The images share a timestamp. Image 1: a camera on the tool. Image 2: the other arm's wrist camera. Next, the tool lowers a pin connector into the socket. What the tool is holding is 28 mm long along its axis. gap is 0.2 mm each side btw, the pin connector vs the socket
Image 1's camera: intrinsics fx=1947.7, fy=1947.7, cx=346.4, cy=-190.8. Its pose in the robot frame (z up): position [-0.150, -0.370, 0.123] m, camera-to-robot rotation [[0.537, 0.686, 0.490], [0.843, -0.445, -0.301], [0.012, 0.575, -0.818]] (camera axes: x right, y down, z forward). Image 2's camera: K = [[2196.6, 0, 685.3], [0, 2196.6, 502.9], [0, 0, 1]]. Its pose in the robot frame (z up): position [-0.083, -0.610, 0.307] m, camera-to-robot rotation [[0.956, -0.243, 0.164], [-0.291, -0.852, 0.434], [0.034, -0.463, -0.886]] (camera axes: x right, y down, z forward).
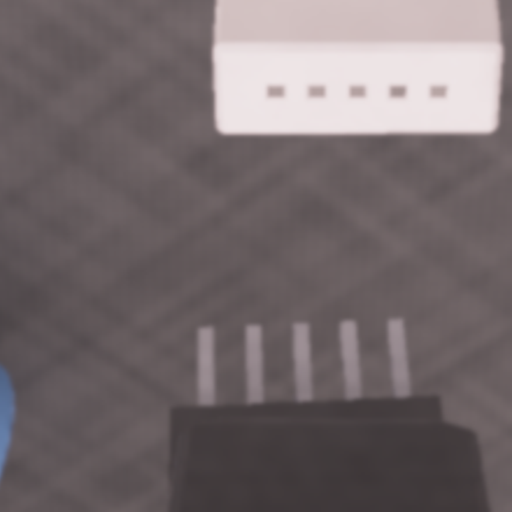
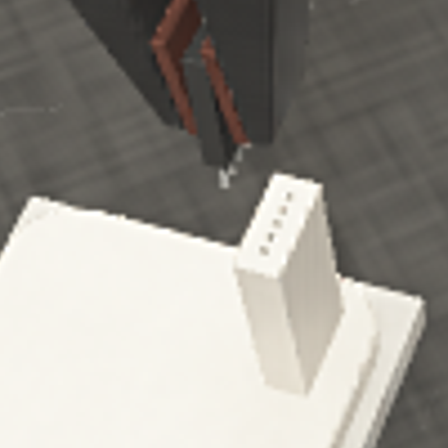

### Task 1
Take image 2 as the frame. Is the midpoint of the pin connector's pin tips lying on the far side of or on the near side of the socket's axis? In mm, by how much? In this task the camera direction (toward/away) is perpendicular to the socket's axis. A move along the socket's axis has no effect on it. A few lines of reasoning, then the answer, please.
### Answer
Image 2: tip at (240, 159), socket at (276, 223)
Image 1: tip at (300, 328), socket at (357, 92)
Let g be the gap along the axis, d the offset away from image 2's camera, and s the offset to the right in image 2
s ≈ -3.0 mm
In image 2 it looks 9.7 mm out along the axis: 0.58 g + 0.81 d + 0.01 s = 9.7
In image 1 it looks 12.4 mm out along the axis: 0.69 g - 0.36 d + 0.63 s = 12.4
Solving: g = 19.6 mm, d = -2.1 mm
So: near side, 2.1 mm
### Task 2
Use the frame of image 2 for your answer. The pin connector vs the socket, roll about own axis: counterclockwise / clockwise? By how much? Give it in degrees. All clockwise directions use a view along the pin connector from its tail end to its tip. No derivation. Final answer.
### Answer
0 deg
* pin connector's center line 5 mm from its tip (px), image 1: (304, 405)
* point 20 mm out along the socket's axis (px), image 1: (363, 349)
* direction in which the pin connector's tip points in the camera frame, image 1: [-0.06, -0.58, 0.81]
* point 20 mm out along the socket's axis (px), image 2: (258, 141)
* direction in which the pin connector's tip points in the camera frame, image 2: [-0.05, 0.50, 0.86]
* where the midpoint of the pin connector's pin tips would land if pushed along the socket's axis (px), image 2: (259, 238)
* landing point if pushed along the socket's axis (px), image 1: (303, 75)
